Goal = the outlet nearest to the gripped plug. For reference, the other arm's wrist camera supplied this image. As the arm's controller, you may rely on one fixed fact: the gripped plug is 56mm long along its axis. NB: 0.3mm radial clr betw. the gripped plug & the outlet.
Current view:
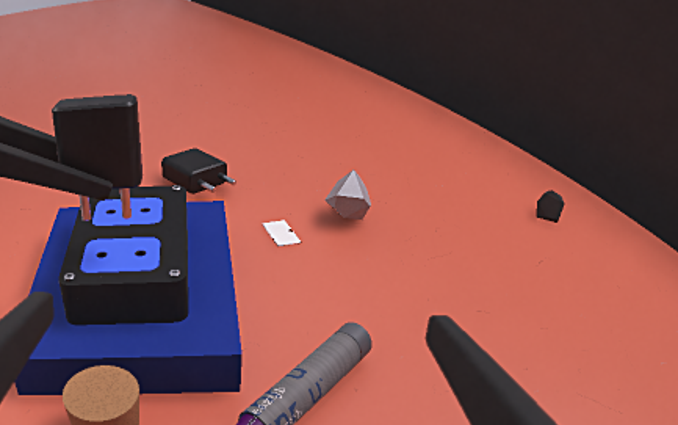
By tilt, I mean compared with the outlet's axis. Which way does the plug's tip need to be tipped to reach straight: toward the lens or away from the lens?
Away from the lens, by 4°.
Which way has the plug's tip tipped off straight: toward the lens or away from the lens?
Toward the lens, by 4°.
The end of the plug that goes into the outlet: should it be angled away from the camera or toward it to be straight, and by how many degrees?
Away from the camera, 4°
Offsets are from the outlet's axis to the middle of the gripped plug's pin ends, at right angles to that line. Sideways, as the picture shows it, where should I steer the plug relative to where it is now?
Further right
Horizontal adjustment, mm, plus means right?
4.7 mm
